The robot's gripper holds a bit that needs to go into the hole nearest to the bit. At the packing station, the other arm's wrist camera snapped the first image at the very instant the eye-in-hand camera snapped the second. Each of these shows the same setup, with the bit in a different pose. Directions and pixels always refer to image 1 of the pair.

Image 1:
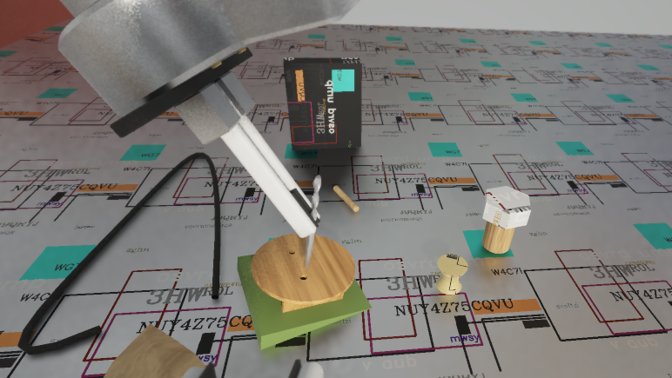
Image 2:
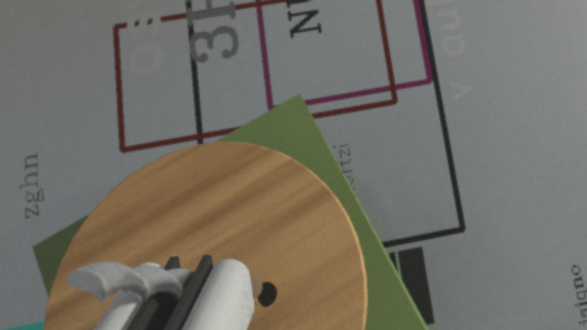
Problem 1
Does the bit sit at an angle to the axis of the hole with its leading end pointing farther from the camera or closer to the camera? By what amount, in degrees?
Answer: closer, 0.5°

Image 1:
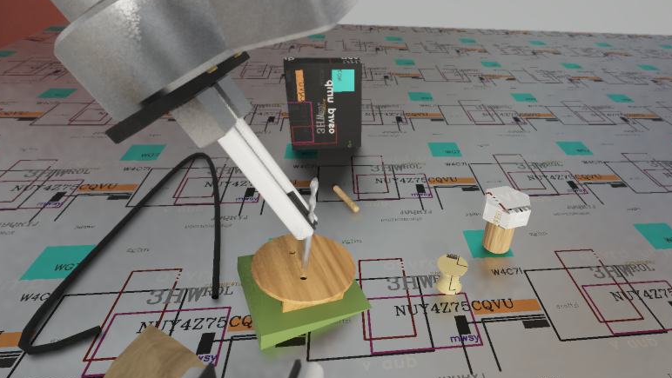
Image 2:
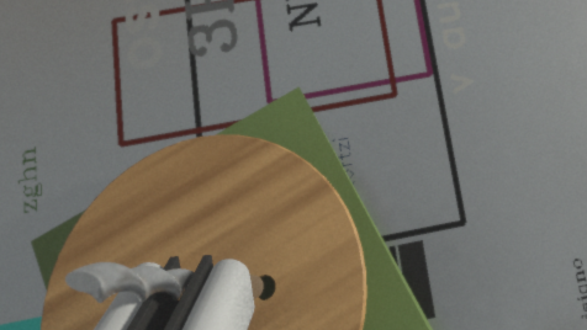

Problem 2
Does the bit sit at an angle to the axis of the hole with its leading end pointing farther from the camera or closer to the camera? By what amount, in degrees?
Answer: closer, 0.4°

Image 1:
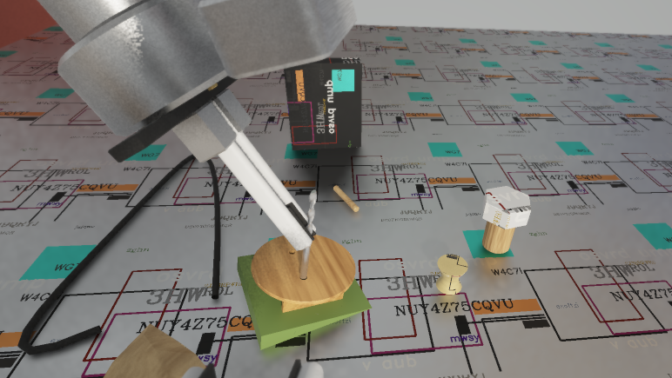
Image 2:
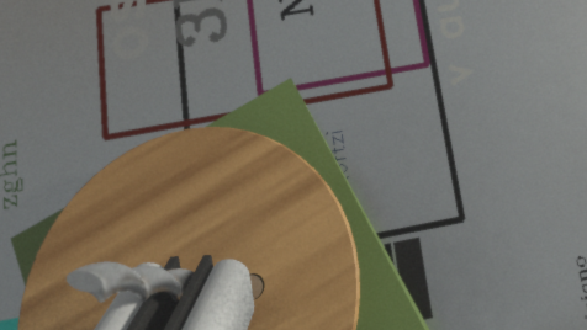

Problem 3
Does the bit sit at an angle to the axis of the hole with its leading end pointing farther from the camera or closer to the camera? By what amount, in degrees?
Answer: closer, 0.1°

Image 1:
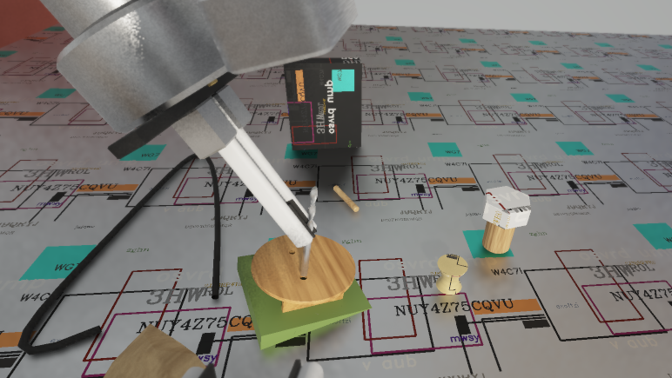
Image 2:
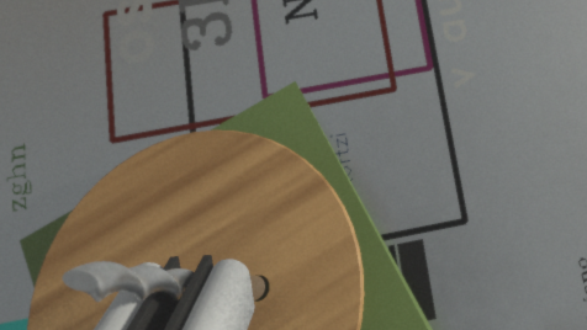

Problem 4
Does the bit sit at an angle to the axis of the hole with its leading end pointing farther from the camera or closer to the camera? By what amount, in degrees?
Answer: closer, 0.5°
